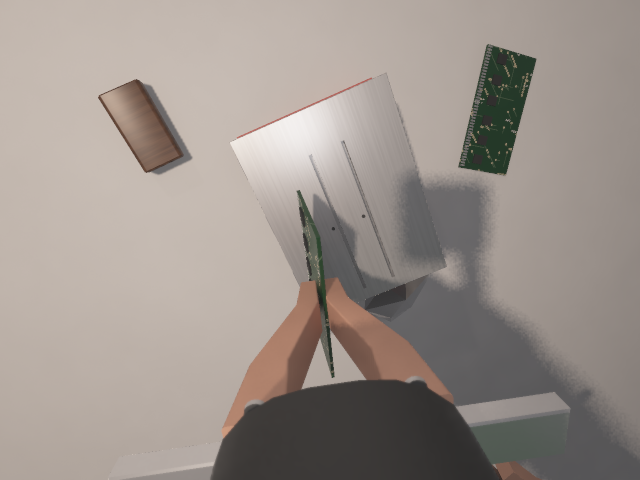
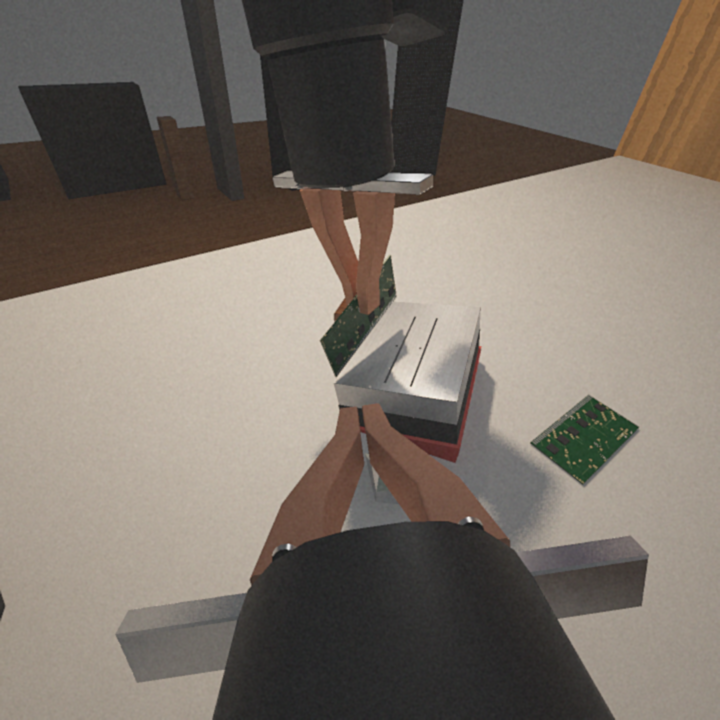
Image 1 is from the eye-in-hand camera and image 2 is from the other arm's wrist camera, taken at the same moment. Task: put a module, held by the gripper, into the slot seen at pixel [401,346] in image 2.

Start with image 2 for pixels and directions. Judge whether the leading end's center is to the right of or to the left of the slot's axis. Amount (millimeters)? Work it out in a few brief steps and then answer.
Leading end at [367, 334], slot at [401, 346]
Gap along the axis ≈ 13.5 mm
Pushed straight in, it lands at [370, 349]
Its miss has a component of 31.6 px to the left
Scale that way ≈ 1.3 px/mm
Offset = 31.6 / 1.3 = 24.3 mm
Answer: left, 24.3 mm

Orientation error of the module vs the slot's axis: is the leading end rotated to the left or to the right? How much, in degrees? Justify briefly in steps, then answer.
Leading end at [367, 334]
20 mm back along its center line: [363, 317]
If it were straight, that would be at [364, 312]
The difference has a component of 1.3 px to the left
At about 1.39 px/mm, that's 1.3 / 1.39 = 0.9 mm
Its tail end leans asin(0.9 / 20) = 3° that way, so its leading end points to the right
Answer: right, 3°

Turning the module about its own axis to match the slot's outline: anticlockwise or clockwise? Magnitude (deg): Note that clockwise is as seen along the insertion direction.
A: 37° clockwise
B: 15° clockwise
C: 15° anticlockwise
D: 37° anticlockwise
C

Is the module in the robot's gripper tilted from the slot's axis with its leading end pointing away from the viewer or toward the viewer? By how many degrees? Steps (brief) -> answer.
If it were straight, the module would be seen about 56° from end-on
It's seen about 40° from end-on
Its tail end leans 56 - 40 = 16° toward the viewer, so its leading end points away from the viewer
Answer: away, 16°

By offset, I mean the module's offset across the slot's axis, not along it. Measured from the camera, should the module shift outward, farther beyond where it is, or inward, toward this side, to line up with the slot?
Inward

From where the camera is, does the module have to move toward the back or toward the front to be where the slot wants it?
front
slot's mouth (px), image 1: [339, 226]
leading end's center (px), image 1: [307, 261]
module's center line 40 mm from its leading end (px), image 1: [325, 313]
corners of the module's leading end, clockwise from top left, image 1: [296, 194], [300, 193], [316, 314], [313, 315]
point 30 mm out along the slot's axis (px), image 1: [346, 243]
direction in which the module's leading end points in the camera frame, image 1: [-0.22, -0.52, 0.82]
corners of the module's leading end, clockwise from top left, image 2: [394, 298], [395, 298], [338, 375], [336, 374]
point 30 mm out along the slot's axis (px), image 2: [398, 313]
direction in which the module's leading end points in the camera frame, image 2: [0.17, 0.57, 0.81]
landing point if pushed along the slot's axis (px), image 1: [307, 252]
